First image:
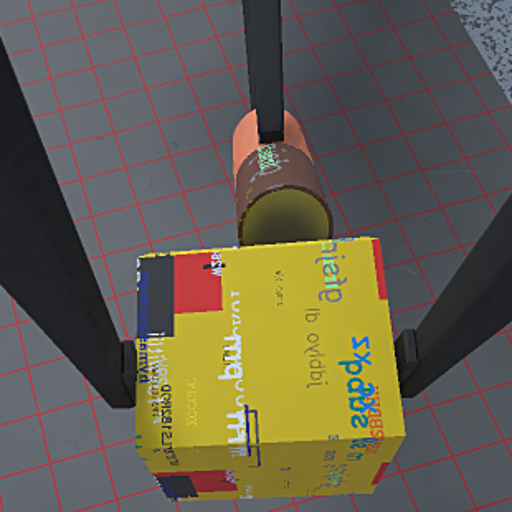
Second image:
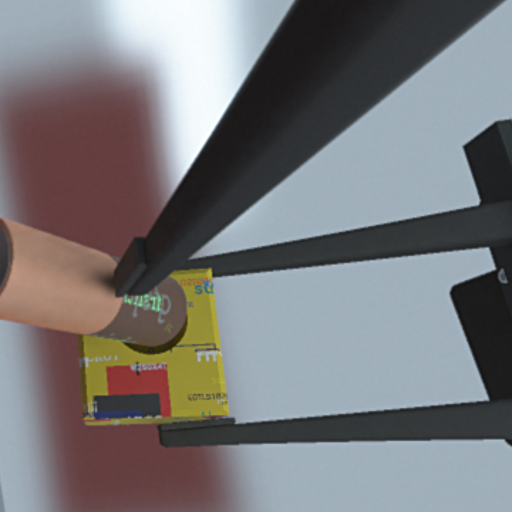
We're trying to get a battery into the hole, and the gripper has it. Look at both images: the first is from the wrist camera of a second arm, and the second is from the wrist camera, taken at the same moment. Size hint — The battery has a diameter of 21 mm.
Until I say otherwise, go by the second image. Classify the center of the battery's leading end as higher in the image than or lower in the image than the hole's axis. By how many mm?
0.5 mm lower

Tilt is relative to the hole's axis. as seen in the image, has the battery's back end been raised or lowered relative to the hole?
it's been lowered.

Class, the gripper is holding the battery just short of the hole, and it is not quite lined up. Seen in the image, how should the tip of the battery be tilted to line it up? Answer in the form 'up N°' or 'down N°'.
down 1.6°

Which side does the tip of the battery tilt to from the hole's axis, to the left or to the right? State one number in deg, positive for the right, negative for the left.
34.0
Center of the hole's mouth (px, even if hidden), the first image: [292, 289]
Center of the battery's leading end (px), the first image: [285, 231]
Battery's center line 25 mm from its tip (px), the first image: [277, 193]
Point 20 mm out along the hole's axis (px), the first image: [286, 210]
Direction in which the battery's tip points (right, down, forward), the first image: [-0.03, 0.58, -0.82]
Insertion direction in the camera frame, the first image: [0.02, 0.94, -0.35]
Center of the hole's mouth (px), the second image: [149, 318]
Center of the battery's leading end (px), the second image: [153, 309]
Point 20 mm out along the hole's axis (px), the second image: [154, 303]
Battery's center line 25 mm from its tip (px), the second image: [102, 296]
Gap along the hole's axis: 14.6 mm
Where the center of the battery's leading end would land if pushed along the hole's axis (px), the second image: [149, 320]
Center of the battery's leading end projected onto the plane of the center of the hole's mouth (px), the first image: [290, 290]

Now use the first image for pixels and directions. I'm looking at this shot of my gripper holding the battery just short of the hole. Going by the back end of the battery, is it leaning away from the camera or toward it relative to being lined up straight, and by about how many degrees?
Away from the camera, 34.0°

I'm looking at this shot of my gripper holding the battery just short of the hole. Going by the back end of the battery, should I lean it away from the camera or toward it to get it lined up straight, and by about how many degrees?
Toward the camera, 34.0°
